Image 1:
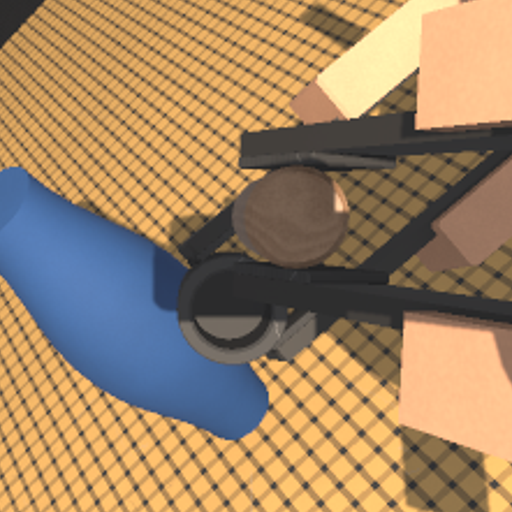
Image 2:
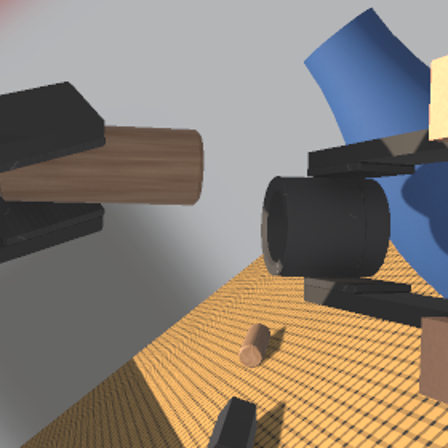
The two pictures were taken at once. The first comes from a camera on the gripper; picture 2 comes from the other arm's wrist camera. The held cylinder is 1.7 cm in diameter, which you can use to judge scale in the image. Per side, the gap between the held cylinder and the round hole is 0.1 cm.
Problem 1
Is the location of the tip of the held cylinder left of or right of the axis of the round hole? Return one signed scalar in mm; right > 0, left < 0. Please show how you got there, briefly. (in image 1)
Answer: Tip at [272, 216], round hole at [232, 310]
Gap along the axis ≈ 23.4 mm
Pushed straight in, it lands at [263, 216]
Its miss has a component of 30.0 px right
Scale that way ≈ 4.27 px/mm
Offset = 30.0 / 4.27 = 7.0 mm
Answer: 7.0
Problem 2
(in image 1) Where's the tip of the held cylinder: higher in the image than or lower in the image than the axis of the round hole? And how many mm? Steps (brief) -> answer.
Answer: Tip at [272, 216], round hole at [232, 310]
Gap along the axis ≈ 23.4 mm
Pushed straight in, it lands at [263, 216]
Its miss has a component of 94.9 px up in the image
Scale that way ≈ 4.19 px/mm
Offset = 94.9 / 4.19 = 22.6 mm
Answer: higher, 22.6 mm
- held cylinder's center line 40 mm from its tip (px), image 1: [295, 217]
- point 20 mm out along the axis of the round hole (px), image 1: [236, 320]
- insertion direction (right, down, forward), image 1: [0.13, -0.06, 0.99]
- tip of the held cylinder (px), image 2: [198, 167]
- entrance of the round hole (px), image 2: [273, 226]
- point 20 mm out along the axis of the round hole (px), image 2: [198, 224]
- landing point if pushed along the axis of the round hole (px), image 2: [298, 171]
